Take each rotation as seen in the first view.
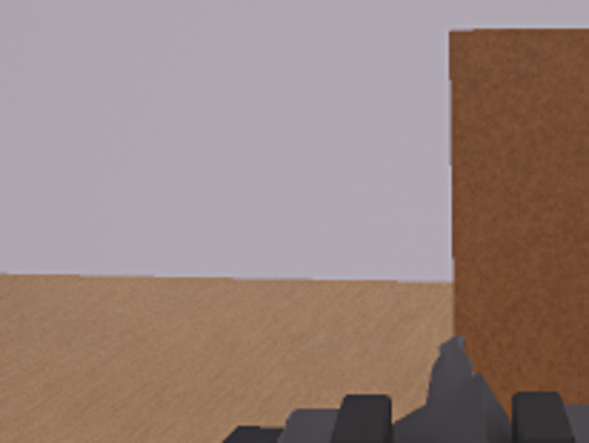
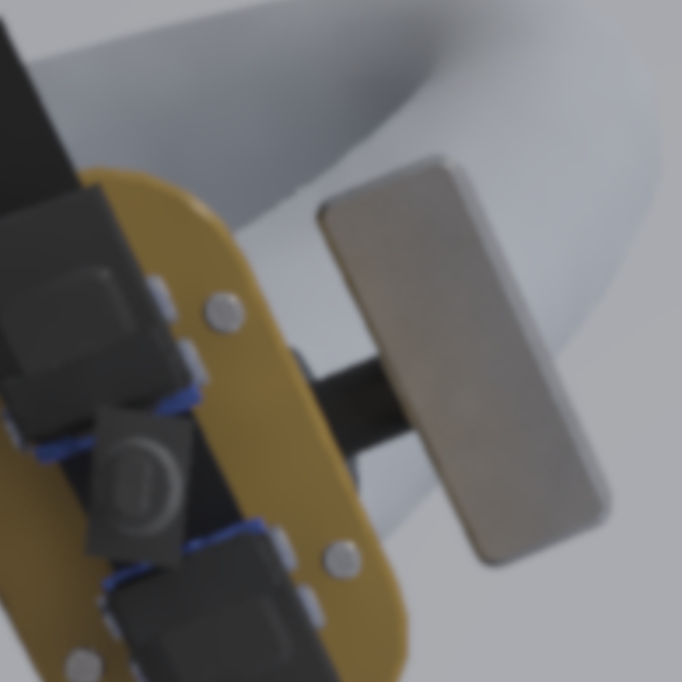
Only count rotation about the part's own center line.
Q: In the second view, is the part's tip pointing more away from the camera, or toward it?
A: toward

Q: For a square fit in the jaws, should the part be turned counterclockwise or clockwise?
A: clockwise

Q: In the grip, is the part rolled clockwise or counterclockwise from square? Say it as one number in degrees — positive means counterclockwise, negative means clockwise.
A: 30.8
